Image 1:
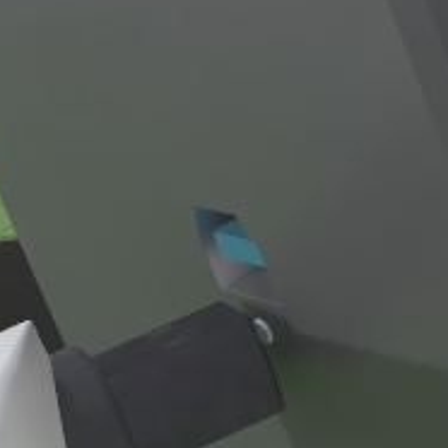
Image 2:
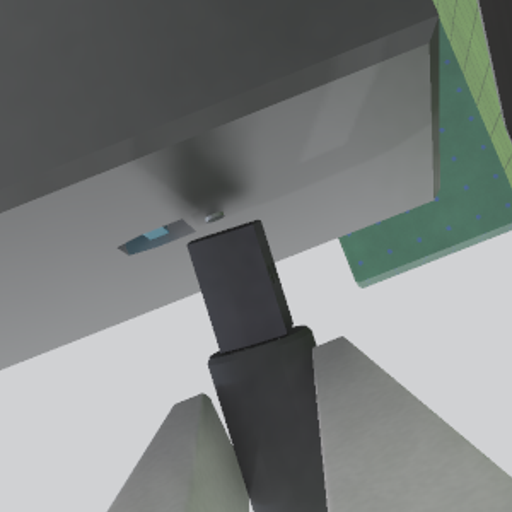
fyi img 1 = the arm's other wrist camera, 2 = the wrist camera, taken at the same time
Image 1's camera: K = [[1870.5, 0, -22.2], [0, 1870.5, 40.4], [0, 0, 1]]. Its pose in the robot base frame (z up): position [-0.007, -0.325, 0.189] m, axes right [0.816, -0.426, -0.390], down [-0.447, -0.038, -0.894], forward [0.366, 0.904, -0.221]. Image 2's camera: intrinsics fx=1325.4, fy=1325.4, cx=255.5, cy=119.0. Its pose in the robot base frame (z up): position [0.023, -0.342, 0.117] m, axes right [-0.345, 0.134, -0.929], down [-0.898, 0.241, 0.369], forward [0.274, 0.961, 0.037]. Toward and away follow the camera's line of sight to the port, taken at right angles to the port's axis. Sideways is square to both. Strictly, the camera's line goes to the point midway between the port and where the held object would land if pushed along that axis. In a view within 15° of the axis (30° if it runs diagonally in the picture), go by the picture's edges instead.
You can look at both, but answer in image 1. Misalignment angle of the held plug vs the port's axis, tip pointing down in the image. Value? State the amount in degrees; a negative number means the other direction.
9
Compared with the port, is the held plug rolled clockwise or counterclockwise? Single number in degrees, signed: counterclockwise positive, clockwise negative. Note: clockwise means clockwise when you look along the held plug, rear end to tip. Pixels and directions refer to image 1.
3
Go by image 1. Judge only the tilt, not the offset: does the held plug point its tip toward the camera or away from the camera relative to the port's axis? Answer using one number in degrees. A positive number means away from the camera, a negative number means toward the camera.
-9
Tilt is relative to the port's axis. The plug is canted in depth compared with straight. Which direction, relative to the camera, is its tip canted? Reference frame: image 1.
Toward the camera
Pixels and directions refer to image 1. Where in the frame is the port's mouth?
(232, 255)
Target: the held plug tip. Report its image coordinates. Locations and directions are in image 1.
(251, 351)
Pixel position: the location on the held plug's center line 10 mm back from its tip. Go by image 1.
(132, 404)
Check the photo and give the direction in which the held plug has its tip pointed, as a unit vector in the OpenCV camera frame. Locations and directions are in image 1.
[0.91, -0.37, 0.18]
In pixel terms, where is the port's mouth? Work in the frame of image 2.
(156, 238)
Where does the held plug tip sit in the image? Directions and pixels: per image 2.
(223, 230)
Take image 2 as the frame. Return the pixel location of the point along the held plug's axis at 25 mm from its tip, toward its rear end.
(296, 462)
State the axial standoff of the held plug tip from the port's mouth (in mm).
2.0 mm
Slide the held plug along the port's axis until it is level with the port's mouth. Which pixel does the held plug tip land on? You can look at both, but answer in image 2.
(216, 212)
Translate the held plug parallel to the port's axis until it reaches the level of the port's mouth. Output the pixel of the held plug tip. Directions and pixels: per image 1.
(272, 337)
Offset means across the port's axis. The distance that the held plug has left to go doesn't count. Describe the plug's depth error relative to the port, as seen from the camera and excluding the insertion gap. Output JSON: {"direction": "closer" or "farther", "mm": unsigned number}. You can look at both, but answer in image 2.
{"direction": "closer", "mm": 1.7}
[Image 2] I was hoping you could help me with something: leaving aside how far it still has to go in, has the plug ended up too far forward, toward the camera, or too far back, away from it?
forward
